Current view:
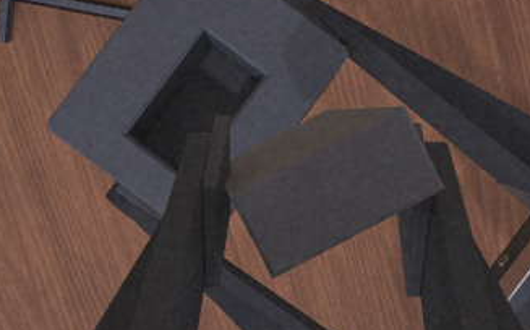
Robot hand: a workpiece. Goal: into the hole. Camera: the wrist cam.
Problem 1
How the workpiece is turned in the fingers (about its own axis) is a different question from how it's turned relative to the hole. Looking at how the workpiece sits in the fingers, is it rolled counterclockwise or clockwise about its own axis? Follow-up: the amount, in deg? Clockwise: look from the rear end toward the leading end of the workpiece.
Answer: counterclockwise, 29.2 degrees
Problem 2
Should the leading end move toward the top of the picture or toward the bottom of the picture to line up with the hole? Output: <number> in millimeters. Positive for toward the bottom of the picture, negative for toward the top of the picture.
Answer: -16.3
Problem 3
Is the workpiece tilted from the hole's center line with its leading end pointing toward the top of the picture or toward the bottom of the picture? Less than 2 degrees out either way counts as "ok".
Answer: up
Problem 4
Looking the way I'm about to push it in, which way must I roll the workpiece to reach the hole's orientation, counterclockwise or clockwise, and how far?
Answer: Counterclockwise, 25.8°.
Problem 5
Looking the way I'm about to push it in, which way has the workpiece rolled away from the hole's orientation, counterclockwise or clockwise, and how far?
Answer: Clockwise, 25.8°.
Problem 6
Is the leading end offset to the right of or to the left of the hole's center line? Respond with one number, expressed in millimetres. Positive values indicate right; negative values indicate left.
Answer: 22.8
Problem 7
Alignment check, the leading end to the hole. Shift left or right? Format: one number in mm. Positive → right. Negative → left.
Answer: -22.8
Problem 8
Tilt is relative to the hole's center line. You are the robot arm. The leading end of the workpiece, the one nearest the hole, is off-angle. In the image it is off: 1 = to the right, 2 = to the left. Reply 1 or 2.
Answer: 2
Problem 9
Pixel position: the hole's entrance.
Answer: x=195, y=104
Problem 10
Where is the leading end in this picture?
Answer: x=284, y=164
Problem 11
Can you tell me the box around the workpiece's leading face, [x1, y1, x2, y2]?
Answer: [219, 114, 348, 215]
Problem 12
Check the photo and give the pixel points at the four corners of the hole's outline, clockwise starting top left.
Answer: x=204, y=29, x=264, y=74, x=186, y=178, x=126, y=133
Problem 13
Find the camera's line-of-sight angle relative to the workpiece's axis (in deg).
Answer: 6.2 degrees
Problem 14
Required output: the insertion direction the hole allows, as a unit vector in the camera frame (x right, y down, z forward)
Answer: [-0.03, -0.03, 1.00]
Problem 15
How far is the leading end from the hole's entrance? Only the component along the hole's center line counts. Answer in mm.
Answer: Unclear when looking along the axis: roughly 21 to 48 mm. A side view would help.
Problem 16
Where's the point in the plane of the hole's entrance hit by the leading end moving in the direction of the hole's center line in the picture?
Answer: x=282, y=166
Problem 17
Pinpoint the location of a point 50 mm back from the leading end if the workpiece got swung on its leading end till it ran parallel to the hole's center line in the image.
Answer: x=287, y=161
